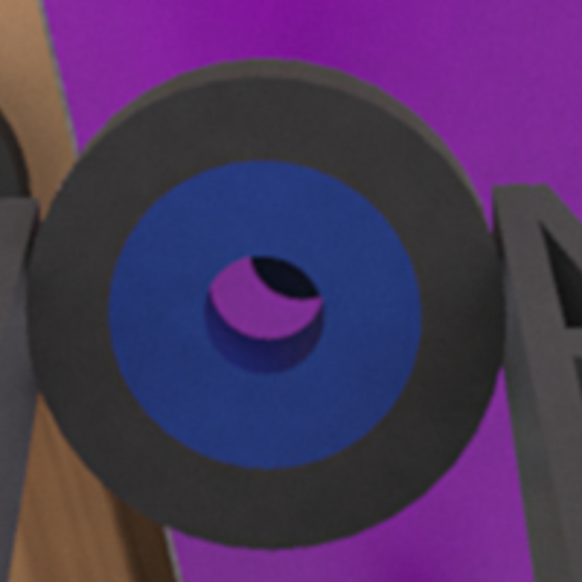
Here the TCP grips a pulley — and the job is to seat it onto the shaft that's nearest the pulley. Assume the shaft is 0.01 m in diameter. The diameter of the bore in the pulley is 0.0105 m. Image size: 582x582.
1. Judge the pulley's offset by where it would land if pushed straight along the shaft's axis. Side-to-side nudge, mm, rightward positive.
3.1 mm
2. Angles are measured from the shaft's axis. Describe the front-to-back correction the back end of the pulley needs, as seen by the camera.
Leaning away from the camera
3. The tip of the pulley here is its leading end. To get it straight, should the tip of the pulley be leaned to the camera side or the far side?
Lean it 7° to the camera side.
